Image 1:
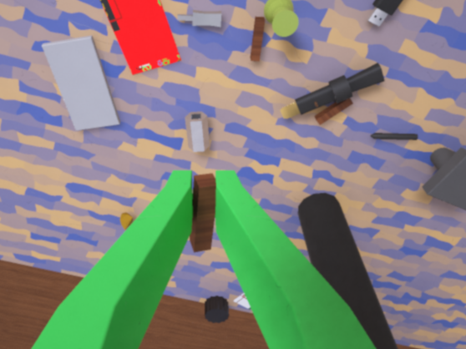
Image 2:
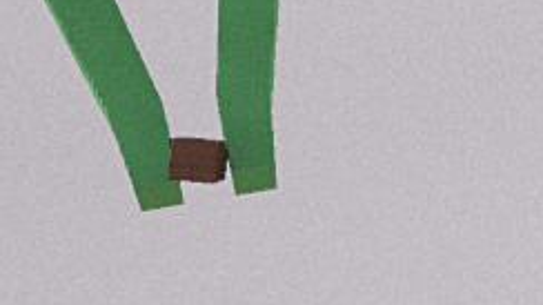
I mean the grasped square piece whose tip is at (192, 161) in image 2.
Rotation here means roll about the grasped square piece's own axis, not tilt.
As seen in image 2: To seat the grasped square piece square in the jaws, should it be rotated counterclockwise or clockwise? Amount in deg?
16° counterclockwise
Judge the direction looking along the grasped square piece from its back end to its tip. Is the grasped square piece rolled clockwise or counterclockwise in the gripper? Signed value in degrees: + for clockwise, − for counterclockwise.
-16
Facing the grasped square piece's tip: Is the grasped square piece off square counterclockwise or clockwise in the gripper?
clockwise
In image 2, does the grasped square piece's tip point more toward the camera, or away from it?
toward
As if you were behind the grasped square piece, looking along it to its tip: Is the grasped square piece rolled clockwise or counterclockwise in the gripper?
counterclockwise
